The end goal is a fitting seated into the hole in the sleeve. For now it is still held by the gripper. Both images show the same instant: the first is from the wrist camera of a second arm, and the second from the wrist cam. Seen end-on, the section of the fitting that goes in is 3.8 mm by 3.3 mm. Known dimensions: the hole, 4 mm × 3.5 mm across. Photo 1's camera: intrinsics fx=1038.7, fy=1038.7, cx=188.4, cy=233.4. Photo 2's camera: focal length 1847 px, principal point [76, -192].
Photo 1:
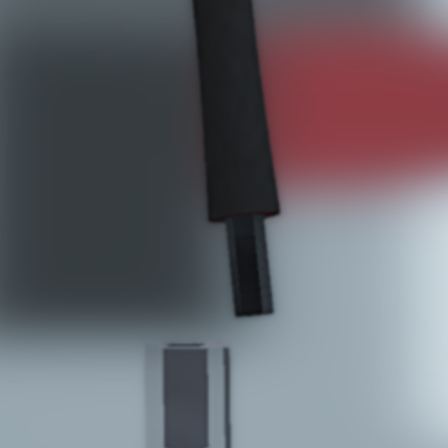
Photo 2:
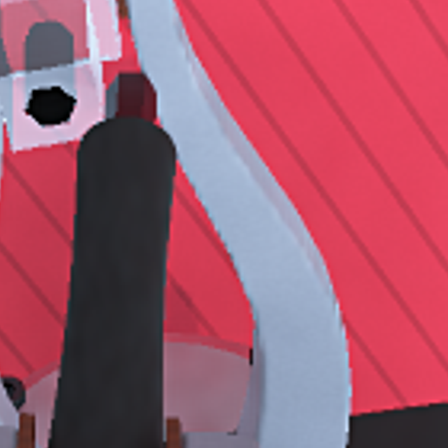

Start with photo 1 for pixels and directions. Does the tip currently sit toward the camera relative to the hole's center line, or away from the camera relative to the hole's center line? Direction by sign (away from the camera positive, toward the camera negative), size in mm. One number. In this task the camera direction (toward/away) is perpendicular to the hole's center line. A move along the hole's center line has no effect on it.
2.2
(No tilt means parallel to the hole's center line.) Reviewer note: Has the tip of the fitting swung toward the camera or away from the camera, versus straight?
The tip has swung 6.4° toward the camera.
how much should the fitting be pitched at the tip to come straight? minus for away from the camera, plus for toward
-6.4°
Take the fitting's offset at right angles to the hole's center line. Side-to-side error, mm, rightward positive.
6.3 mm
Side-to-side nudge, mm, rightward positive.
-6.3 mm
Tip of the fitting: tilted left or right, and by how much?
Right by 4.9°
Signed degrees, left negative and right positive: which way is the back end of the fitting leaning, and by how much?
-4.9°
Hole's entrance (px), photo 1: [185, 344]
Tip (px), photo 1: [254, 316]
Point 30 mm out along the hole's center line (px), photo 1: [181, 8]
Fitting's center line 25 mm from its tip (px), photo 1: [227, 51]
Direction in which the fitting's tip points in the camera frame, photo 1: [0.09, 0.99, -0.14]
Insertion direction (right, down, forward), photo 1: [0.01, 1.00, -0.03]
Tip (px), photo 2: [131, 90]
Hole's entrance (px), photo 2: [50, 106]
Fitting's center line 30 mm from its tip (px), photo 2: [113, 340]
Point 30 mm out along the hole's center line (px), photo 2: [60, 393]
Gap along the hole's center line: 2.3 mm
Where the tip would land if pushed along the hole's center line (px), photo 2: [129, 72]
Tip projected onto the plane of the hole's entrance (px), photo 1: [255, 342]
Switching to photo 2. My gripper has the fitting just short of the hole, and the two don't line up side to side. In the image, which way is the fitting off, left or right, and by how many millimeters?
Right, 6.1 mm
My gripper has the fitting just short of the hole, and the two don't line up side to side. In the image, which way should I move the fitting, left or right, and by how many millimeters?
Left, 6.1 mm
